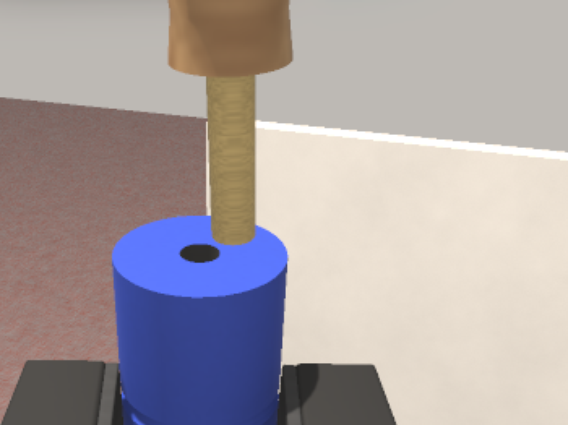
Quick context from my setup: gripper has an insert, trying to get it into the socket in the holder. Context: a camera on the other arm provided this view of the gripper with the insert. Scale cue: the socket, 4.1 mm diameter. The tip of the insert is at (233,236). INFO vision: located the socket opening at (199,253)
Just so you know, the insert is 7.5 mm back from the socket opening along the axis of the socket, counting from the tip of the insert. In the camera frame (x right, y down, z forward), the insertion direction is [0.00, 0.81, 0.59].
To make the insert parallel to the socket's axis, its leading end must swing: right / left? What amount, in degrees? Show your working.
Leading end at (233,236)
10 mm back along its center line: (231,119)
If it were straight, that would be at (236,119)
The difference has a component of 4.9 px left
At about 12.73 px/mm, that's 4.9 / 12.73 = 0.4 mm
Its back end leans asin(0.4 / 10) = 2° that way, so its leading end points right
Answer: left, 2 degrees
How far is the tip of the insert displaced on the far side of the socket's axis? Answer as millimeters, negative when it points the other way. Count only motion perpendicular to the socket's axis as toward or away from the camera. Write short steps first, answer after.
Leading end at (233,236), socket at (199,253)
Gap along the axis ≈ 7.5 mm
Pushed straight in, it lands at (231,311)
Its miss has a component of 58.4 px to the near side
Scale that way ≈ 5.1 px/mm
Offset = 58.4 / 5.1 = 11.5 mm
Answer: -11.5
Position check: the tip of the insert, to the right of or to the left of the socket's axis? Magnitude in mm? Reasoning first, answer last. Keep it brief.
Leading end at (233,236), socket at (199,253)
Gap along the axis ≈ 7.5 mm
Pushed straight in, it lands at (231,311)
Its miss has a component of 32.4 px right
Scale that way ≈ 10.43 px/mm
Offset = 32.4 / 10.43 = 3.1 mm
Answer: right, 3.1 mm
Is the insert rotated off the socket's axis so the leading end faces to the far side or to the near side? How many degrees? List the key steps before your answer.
Leading end at (233,236)
10 mm back along its center line: (231,119)
If it were straight, that would be at (236,119)
The difference has a component of 0.6 px to the far side
At about 4.31 px/mm, that's 0.6 / 4.31 = 0.1 mm
Its back end leans asin(0.1 / 10) = 1° that way, so its leading end points to the near side
Answer: near side, 1 degree
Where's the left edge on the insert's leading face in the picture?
(211,236)
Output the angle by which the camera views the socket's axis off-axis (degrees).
63 degrees
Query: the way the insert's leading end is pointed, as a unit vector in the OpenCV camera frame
[0.04, 0.81, 0.58]
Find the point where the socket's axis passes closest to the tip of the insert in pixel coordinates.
(199,182)
